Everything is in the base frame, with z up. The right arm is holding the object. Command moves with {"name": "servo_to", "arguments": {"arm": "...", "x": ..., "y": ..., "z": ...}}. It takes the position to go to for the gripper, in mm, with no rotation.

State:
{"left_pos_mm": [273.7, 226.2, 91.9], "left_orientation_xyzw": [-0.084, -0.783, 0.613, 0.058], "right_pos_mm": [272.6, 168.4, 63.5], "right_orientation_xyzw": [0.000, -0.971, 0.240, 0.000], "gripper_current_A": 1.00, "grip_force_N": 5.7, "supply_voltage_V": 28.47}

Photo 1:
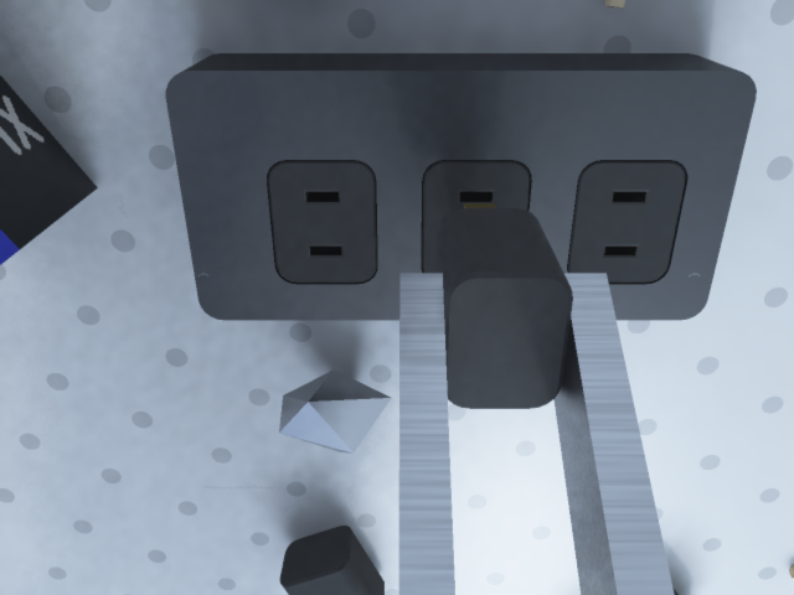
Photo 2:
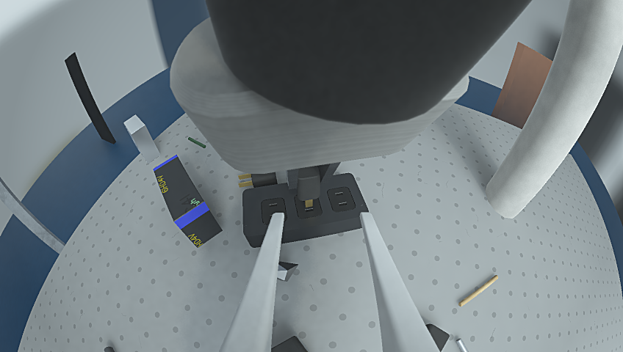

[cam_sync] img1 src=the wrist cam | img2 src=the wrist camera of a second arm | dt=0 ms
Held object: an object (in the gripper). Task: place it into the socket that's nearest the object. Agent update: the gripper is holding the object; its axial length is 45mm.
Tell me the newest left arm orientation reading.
[-0.084, -0.783, 0.613, 0.058]
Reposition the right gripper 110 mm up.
{"name": "servo_to", "arguments": {"arm": "right", "x": 272.6, "y": 168.4, "z": 173.5}}
